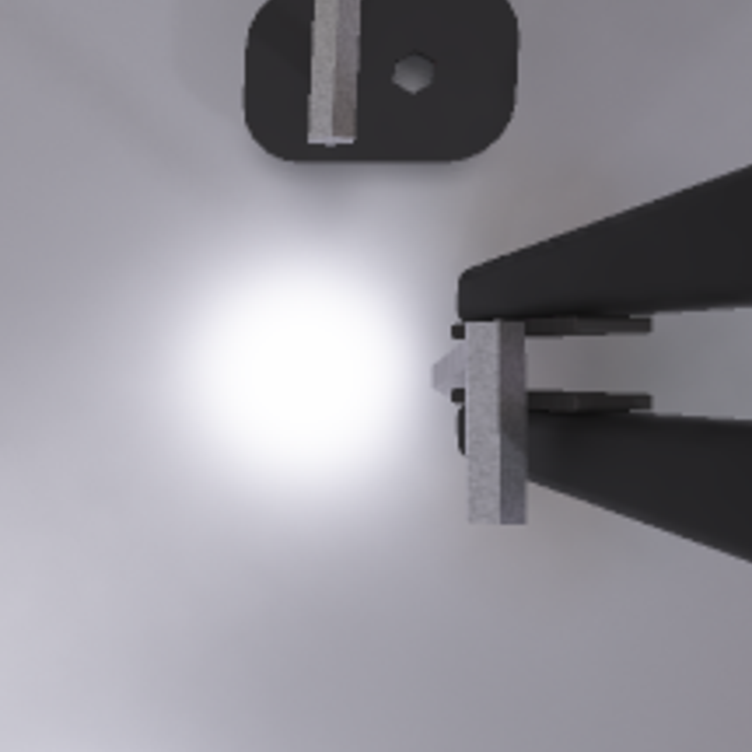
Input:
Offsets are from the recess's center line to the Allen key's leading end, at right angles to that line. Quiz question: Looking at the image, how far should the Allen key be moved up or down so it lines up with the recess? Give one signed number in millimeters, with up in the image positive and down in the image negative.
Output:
+39.1 mm
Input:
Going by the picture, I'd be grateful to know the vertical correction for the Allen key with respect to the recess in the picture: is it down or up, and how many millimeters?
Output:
Up, 39.1 mm
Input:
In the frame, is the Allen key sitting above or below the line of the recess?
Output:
Below
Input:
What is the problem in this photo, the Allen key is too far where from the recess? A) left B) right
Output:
B
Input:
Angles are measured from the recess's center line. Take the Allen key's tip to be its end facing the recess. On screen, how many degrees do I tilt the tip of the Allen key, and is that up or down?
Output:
3°, up
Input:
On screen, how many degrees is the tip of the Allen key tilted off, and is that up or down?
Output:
3°, down
